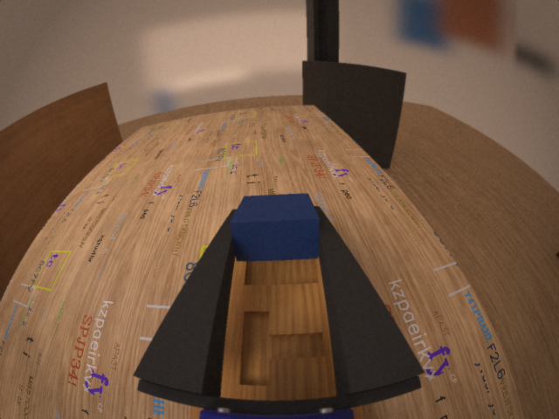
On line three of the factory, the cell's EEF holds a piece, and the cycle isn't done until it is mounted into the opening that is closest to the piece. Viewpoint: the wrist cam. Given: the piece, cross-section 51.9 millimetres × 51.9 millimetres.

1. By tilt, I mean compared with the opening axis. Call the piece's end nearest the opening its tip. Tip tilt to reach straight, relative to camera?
19° away from the camera.
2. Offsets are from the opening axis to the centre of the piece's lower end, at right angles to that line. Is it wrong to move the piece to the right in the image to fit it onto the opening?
No
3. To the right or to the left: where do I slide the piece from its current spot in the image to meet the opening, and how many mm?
To the right, 2 mm
